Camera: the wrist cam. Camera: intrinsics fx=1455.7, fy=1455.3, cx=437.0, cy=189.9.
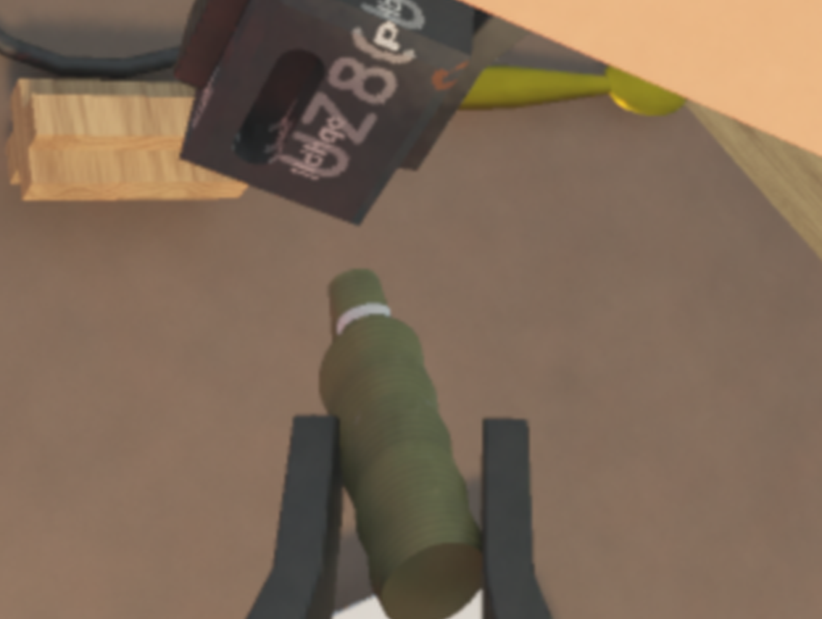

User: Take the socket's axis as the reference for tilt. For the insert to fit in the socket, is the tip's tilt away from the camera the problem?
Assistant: No
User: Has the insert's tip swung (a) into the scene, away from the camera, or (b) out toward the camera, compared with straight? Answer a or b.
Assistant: b
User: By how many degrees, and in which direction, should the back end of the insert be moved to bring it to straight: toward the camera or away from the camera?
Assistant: 8°, toward the camera
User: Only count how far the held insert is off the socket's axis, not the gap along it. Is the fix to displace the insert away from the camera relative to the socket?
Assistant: No
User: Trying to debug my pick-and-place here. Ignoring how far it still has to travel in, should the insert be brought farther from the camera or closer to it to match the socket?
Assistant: Closer
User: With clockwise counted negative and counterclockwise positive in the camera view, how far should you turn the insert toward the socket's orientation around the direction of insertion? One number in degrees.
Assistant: -26°
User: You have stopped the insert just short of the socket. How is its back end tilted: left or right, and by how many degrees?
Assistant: Right, 20°
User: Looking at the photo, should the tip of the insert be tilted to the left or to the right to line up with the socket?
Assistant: To the right.
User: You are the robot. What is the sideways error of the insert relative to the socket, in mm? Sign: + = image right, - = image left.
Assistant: +10.3 mm
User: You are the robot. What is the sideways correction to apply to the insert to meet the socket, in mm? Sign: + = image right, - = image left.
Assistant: -10.3 mm
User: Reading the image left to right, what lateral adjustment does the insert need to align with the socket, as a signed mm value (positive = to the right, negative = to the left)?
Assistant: -10.3 mm
